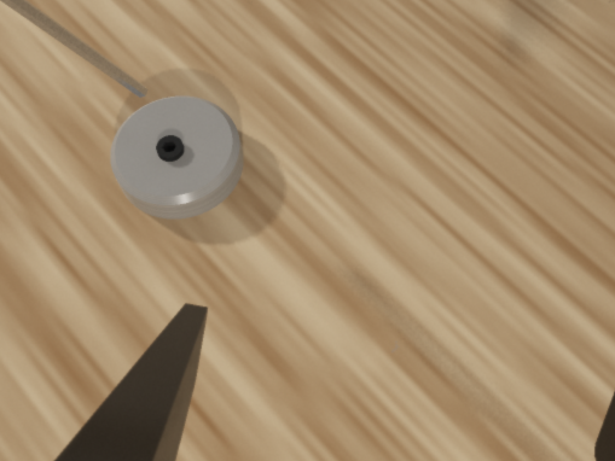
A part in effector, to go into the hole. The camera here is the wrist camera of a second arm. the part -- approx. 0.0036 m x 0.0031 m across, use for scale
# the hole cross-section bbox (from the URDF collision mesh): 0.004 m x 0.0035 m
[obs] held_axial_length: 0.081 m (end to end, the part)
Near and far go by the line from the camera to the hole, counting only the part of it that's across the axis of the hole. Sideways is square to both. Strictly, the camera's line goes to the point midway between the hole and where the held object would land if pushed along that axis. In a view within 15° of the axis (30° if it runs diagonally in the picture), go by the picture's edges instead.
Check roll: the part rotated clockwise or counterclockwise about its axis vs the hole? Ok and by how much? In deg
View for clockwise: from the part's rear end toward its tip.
Unclear from this view: somewhere between 22.0° clockwise and 7.0° counterclockwise. I'd look again from closer, or from another side.
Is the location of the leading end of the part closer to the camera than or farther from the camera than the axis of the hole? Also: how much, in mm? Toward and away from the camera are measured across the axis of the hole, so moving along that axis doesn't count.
farther, 3 mm
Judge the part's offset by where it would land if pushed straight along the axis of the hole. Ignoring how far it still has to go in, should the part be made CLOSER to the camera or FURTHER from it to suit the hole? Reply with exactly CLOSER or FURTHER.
CLOSER
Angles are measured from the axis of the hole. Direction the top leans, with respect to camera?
Toward the camera.
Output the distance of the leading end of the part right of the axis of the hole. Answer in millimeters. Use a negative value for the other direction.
-1
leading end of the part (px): [142, 91]
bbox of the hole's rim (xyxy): [163, 141, 175, 151]
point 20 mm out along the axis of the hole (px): [153, 105]
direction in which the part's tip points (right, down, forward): [0.32, 0.20, 0.92]
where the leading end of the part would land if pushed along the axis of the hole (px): [162, 140]
